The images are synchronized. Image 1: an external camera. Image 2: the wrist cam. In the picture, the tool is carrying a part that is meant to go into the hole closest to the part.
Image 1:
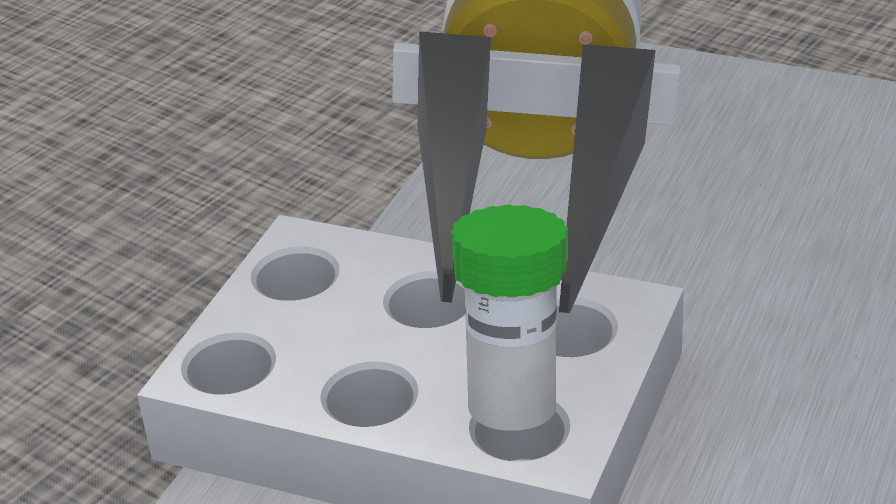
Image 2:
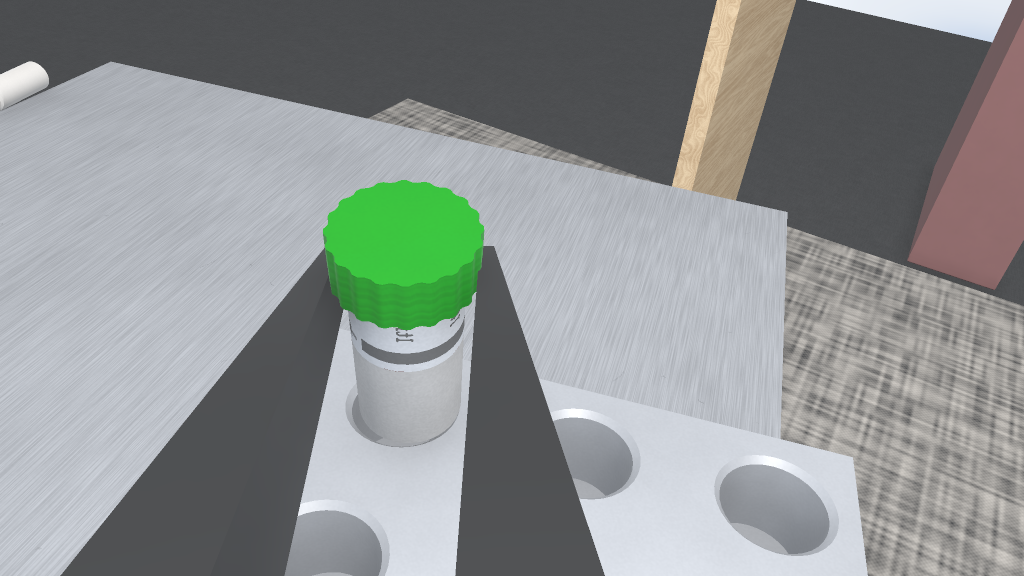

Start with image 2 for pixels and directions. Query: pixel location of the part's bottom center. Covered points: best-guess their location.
(410, 402)
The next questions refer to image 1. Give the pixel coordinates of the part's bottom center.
(512, 408)
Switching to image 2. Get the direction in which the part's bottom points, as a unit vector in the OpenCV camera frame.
[-0.07, 0.70, 0.71]
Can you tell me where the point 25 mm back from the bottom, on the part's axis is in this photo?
(408, 343)
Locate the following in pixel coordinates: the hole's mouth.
(403, 404)
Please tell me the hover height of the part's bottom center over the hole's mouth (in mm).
4 mm
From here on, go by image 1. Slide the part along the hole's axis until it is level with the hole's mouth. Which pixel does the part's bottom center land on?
(512, 418)
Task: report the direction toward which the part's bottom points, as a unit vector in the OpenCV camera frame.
[0.03, 0.88, 0.47]
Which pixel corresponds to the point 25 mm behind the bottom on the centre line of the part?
(511, 340)
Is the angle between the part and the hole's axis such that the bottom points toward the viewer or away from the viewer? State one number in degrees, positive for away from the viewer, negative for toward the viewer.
-9
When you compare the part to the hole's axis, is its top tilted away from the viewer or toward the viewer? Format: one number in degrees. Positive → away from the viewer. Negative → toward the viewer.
9
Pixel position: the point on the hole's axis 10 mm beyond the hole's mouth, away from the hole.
(518, 402)
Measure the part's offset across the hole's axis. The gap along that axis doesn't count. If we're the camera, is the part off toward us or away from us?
away from us
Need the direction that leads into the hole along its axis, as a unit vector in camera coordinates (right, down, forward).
[0.06, 0.80, 0.59]
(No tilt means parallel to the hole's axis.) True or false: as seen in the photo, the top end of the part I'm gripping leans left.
False
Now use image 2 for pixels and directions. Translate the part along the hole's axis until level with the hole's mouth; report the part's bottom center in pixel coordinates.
(410, 413)
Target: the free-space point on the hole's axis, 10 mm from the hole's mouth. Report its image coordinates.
(403, 378)
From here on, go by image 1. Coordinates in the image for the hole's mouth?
(519, 426)
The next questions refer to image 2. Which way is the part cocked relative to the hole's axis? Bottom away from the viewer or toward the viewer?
away
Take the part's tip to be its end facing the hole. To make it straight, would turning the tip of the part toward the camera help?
Yes
